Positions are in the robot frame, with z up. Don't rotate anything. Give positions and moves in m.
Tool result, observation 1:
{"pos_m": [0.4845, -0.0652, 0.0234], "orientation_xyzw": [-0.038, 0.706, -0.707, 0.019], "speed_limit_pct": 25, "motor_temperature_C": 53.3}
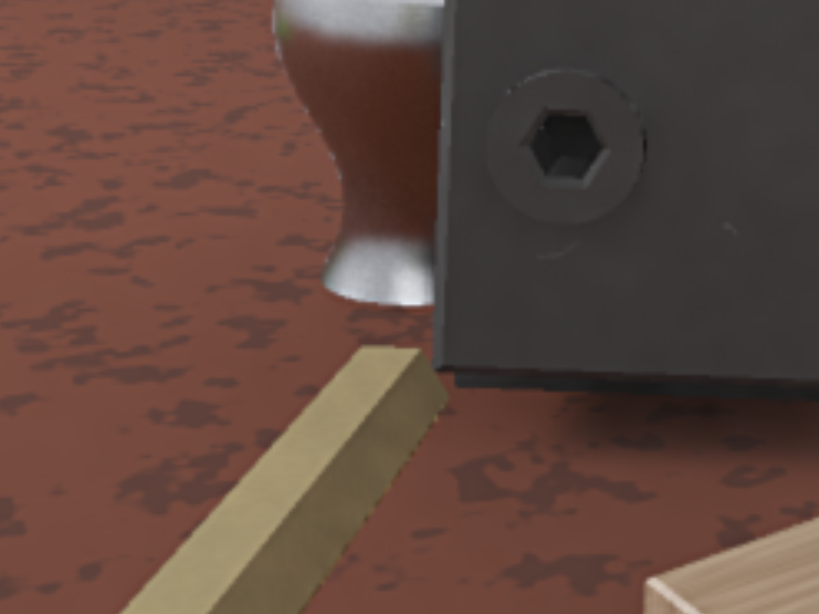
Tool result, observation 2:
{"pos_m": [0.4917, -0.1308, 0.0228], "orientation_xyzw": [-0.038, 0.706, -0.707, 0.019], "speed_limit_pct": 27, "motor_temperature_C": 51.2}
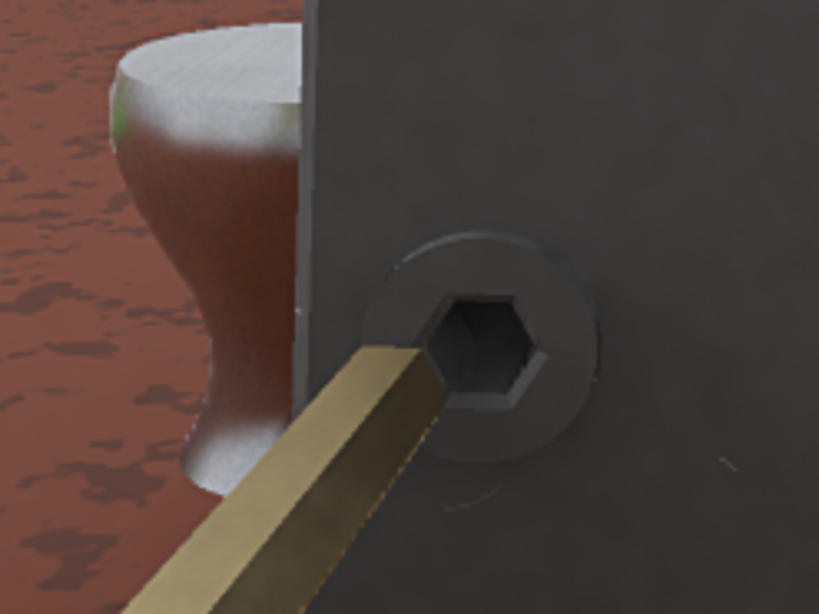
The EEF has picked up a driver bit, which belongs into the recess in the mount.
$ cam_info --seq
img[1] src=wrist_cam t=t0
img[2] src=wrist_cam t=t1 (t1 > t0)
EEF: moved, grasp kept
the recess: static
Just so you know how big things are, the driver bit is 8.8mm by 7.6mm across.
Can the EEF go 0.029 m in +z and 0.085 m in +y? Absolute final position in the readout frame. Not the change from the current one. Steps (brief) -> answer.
Now at [0.4917, -0.1308, 0.0228]
Move by [0.0000, 0.0850, 0.0290]
x: 0.4917 + 0.0000 = 0.4917
y: -0.1308 + 0.0850 = -0.0458
z: 0.0228 + 0.0290 = 0.0518
Answer: [0.4917, -0.0458, 0.0518]
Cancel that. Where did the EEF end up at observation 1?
[0.4845, -0.0652, 0.0234]
